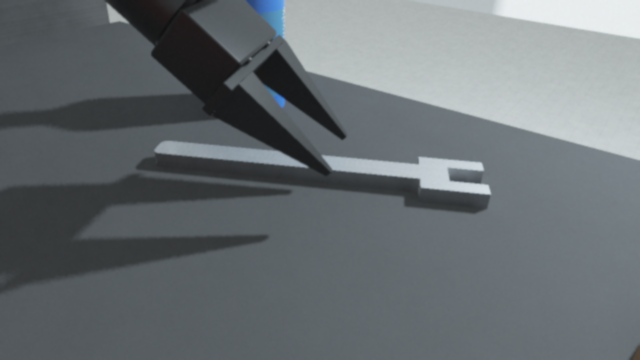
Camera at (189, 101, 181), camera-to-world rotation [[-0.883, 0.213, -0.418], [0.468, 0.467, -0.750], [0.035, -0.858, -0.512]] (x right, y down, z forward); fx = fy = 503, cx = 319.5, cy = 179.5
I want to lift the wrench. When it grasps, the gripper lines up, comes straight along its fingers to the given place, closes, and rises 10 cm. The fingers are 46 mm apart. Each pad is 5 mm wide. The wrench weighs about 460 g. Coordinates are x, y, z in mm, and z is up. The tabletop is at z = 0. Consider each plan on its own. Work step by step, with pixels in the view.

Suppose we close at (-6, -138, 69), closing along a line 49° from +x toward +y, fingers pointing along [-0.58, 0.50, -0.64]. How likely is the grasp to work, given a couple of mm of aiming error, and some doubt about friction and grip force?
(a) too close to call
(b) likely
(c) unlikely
Open fingertips: (405, 103) and (411, 78)
Their height above the table: 69 mm
Way in: clear.
Between the pads: nothing. They close 73 mm to the side of it.
Answer: c

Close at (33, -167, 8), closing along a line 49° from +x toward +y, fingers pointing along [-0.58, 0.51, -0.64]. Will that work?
Open fingertips: (320, 183) and (335, 152)
Their height above the table: 8 mm
Way in: clear.
The fingers overlap it by 8 mm from their tips.
Width at the pads: 20 mm
Once gripped, the pads press on it about 10° from head-on.
Weight: about 460 g
Center of mass: (331, 170)
The pads can hold that.
Answer: Yes.

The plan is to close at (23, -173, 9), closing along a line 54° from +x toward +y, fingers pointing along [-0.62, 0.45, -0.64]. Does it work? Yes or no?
Open fingertips: (333, 174) and (340, 144)
Their height above the table: 9 mm
Way in: clear.
The fingers overlap it by 6 mm from their tips.
Width at the pads: 19 mm
Once gripped, the pads press on it head-on.
Weight: about 460 g
Center of mass: (331, 170)
The pads can hold that.
Answer: Yes

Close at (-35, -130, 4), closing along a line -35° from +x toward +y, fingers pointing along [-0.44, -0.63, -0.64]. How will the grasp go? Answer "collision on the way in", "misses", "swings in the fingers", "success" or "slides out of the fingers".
Open fingertips: (405, 172) and (471, 178)
Their height above the table: 4 mm
Way in: a finger hits the wrench at (403, 171).
Answer: collision on the way in

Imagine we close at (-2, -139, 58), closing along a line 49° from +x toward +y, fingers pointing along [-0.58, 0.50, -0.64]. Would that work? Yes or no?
Open fingertips: (396, 121) and (403, 95)
Their height above the table: 58 mm
Way in: clear.
Between the pads: nothing. They close 58 mm to the side of it.
Answer: No

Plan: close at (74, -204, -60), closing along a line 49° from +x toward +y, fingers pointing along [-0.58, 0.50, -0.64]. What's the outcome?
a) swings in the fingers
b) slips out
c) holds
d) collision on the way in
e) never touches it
Open fingertips: (246, 248) and (265, 214)
Their height above the table: -60 mm
Way in: a finger hits the table at (145, 167).
Answer: d
